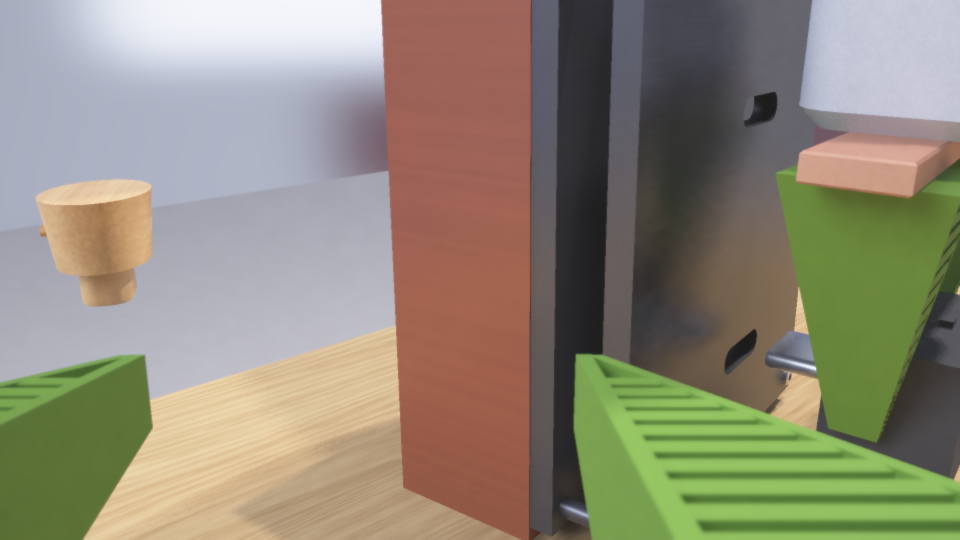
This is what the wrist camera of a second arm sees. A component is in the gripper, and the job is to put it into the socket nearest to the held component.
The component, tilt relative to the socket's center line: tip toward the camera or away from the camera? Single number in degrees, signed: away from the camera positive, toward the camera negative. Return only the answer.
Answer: 0
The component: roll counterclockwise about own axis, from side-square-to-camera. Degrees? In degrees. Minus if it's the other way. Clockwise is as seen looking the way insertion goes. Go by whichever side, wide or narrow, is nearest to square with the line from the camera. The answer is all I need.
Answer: 22
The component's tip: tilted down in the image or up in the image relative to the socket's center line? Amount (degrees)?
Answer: 1° up
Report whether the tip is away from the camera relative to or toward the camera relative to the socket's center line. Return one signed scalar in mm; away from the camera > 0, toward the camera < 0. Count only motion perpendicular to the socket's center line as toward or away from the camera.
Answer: -1.5
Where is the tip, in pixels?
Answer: (778, 347)
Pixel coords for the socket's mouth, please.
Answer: (741, 351)
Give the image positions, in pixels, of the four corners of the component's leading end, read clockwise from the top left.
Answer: (766, 351), (791, 329), (789, 343), (764, 367)
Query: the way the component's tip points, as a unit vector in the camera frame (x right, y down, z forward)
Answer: [-0.80, -0.18, 0.58]
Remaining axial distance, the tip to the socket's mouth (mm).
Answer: 10.1 mm
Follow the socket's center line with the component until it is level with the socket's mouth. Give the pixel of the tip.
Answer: (742, 339)
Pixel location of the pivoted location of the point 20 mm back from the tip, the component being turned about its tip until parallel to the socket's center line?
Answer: (855, 364)
